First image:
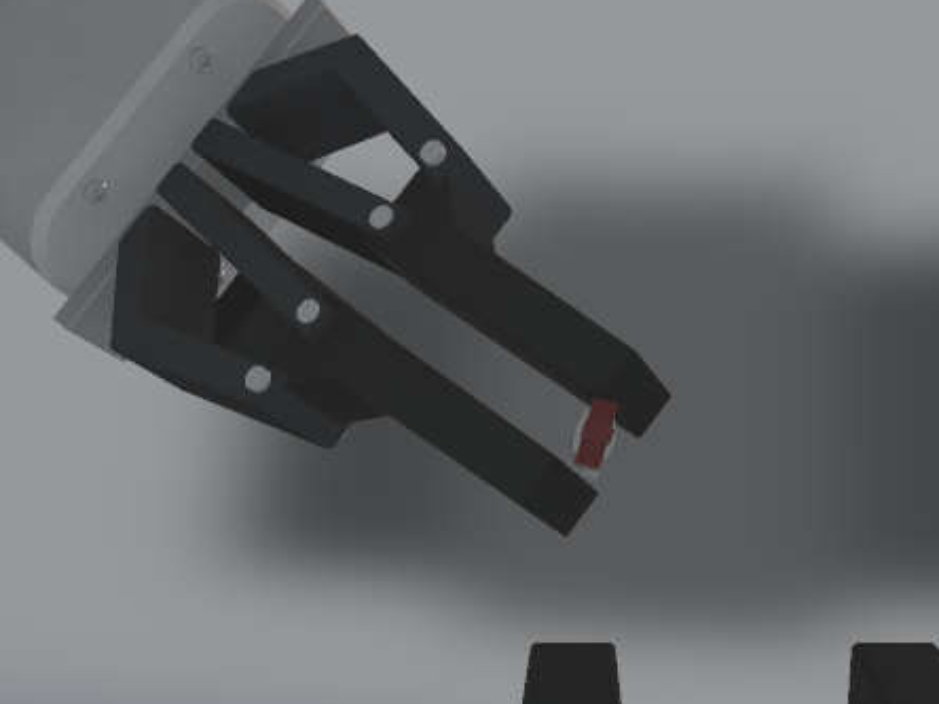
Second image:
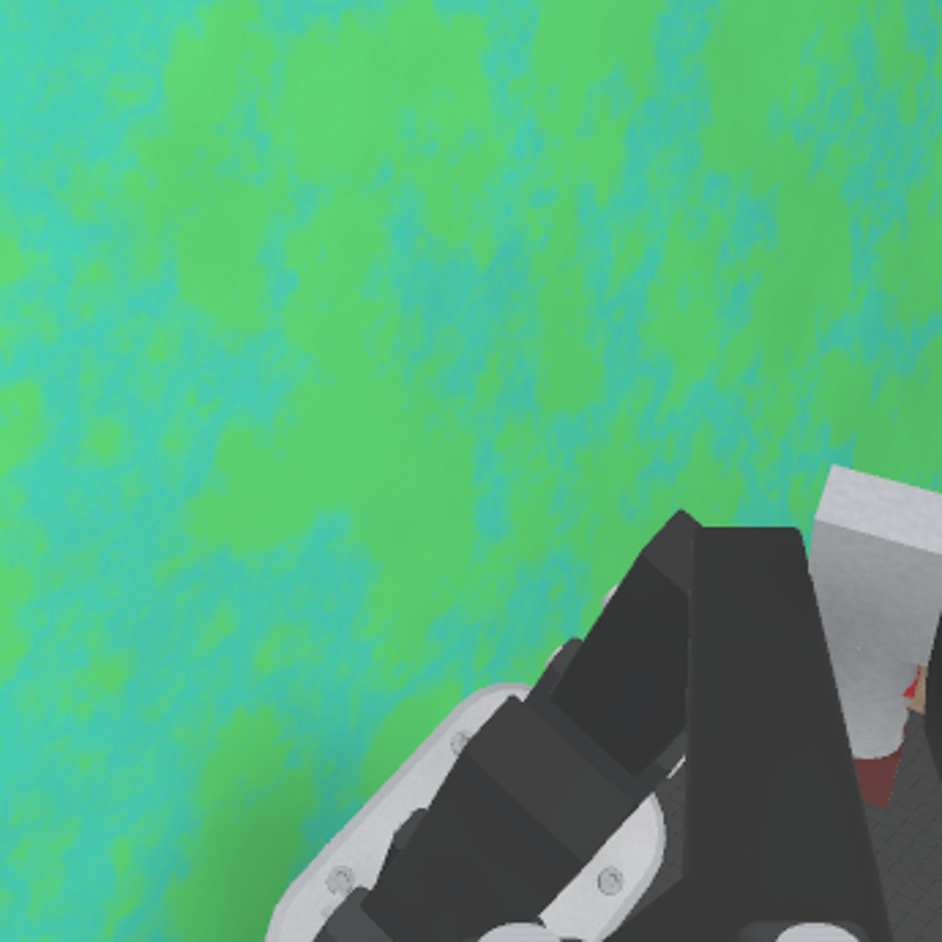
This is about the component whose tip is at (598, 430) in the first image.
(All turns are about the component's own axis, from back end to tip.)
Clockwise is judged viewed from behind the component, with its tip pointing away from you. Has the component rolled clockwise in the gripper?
yes

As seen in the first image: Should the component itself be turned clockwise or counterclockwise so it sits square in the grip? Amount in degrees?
clockwise, 19.4 degrees

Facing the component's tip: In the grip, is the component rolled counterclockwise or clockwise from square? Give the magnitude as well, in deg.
counterclockwise, 19.4 degrees

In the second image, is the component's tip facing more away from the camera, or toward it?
away

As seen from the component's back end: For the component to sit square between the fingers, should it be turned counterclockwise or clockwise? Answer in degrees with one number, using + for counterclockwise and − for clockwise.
19.4
